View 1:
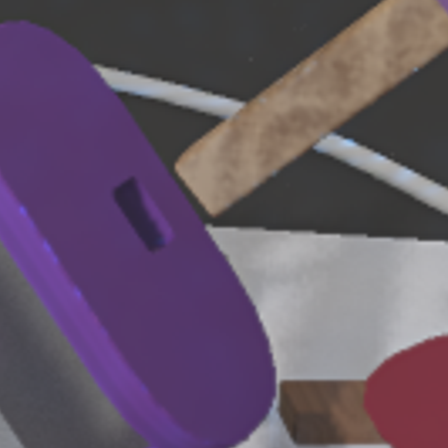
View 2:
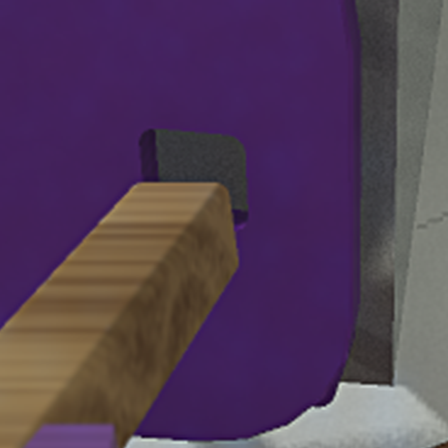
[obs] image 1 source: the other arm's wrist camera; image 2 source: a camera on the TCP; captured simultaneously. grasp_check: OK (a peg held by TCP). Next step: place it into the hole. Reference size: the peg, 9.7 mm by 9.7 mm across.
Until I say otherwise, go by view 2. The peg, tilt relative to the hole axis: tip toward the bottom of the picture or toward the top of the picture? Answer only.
Down

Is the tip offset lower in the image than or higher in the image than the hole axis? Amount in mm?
1.0 mm lower

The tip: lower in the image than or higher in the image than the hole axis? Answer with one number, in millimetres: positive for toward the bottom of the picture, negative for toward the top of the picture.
1.0

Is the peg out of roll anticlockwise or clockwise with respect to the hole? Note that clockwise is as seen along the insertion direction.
Anticlockwise

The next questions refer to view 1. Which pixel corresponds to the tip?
[201, 183]

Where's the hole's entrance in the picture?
[143, 214]

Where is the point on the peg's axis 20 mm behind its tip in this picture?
[307, 104]

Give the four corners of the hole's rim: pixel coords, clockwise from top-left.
[109, 192], [135, 174], [176, 236], [152, 256]

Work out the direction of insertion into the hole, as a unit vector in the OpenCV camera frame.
[-0.74, 0.48, 0.46]

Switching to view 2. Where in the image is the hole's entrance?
[194, 180]

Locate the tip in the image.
[186, 227]

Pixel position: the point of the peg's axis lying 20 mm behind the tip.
[119, 314]

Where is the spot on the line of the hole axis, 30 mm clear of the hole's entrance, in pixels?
[97, 316]

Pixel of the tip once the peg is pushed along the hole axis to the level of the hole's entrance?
[211, 189]

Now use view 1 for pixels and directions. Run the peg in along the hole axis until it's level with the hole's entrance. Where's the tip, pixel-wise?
[150, 216]

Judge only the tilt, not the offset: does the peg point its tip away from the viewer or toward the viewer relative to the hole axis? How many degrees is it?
0°

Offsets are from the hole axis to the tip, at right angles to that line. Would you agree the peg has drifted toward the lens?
No

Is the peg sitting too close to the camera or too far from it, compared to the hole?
Too far
